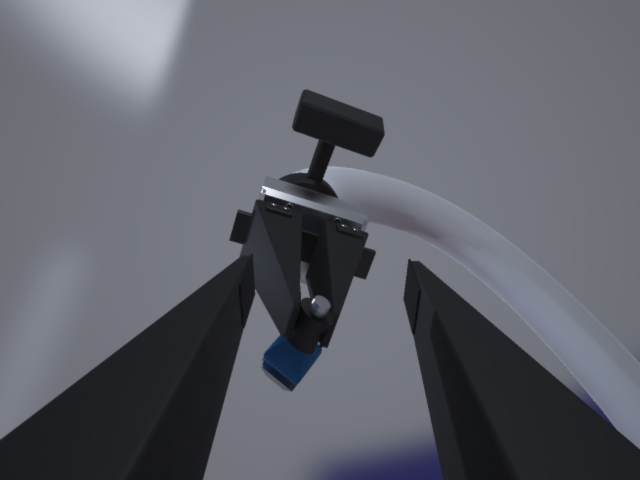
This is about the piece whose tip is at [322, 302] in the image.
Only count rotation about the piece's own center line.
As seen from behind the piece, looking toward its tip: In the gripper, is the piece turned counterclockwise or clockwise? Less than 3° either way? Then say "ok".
counterclockwise
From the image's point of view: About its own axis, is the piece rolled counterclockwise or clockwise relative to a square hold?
clockwise
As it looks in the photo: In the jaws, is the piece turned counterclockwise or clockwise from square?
clockwise
